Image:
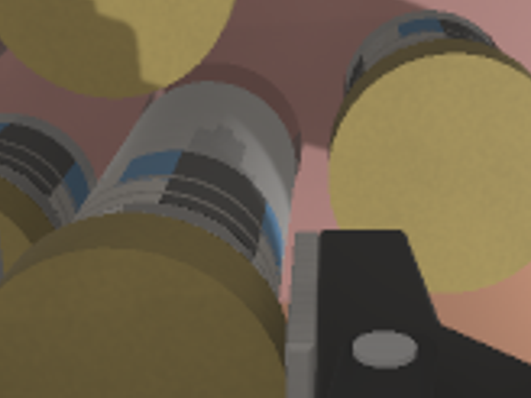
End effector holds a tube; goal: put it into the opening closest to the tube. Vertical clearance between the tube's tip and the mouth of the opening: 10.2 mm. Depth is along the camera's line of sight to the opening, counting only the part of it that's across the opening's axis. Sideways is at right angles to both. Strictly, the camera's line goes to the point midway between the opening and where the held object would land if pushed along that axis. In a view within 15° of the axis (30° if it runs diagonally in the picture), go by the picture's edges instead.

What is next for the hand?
It's lined up and straight, so slide it straight in.
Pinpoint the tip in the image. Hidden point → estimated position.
[212, 163]
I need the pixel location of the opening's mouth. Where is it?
[219, 146]
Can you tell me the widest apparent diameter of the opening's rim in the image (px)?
168 px
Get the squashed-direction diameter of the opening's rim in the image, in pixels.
160 px
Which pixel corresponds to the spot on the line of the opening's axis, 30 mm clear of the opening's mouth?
[197, 207]
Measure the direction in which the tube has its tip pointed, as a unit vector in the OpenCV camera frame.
[0.01, -0.41, 0.91]
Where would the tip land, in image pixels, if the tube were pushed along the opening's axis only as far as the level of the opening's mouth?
[219, 145]
